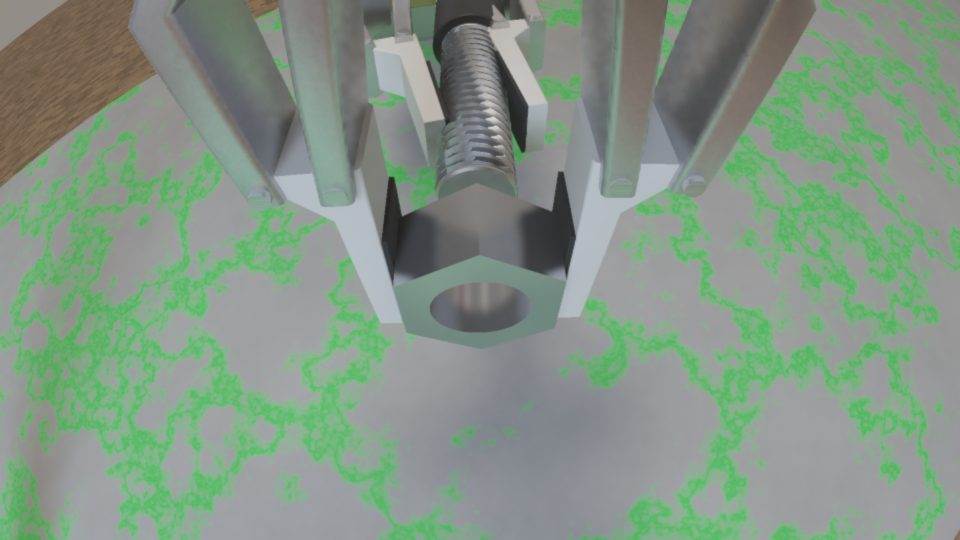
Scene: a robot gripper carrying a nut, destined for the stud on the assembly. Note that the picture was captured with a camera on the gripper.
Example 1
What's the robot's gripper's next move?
It's lined up and straight, so guide it straight on.
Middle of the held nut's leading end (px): (477, 241)
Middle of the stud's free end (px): (476, 197)
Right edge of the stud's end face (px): (515, 196)
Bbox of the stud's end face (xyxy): [437, 170, 515, 222]
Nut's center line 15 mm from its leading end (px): (479, 290)
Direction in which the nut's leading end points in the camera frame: [-0.03, -0.83, 0.56]
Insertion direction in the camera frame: [-0.03, -0.83, 0.56]
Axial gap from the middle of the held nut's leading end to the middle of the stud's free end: 16 mm
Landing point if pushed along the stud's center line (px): (476, 197)
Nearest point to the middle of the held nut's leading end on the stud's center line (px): (478, 241)
